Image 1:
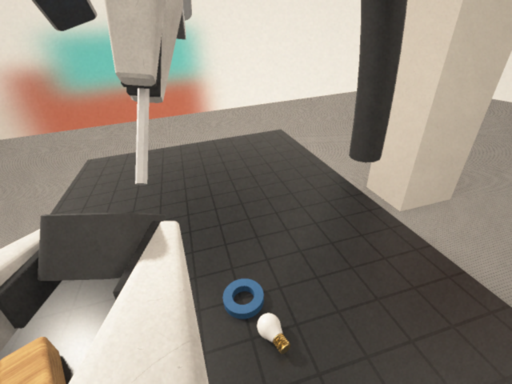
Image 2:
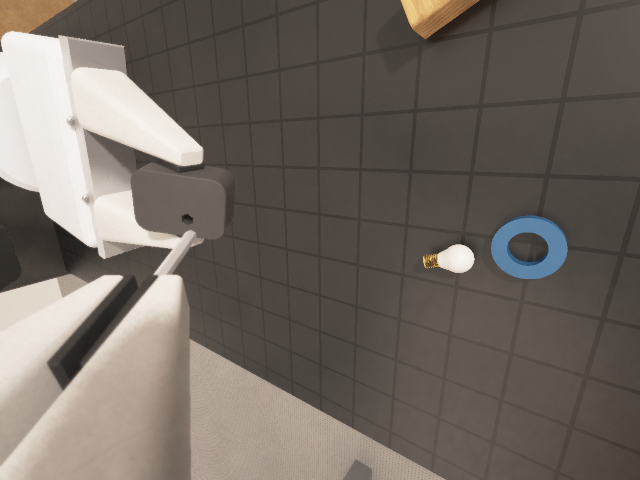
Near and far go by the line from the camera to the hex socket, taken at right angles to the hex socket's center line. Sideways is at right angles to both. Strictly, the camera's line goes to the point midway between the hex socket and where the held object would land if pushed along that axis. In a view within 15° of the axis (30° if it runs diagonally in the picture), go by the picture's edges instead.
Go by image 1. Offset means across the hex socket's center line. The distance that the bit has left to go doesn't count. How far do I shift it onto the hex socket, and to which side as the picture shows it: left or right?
2.2 mm to the left
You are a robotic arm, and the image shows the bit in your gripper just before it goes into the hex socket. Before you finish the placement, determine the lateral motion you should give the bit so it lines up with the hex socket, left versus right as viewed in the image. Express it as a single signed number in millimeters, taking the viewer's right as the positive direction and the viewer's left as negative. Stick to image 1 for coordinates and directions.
-2.2 mm
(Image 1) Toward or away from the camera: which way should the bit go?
Toward the camera
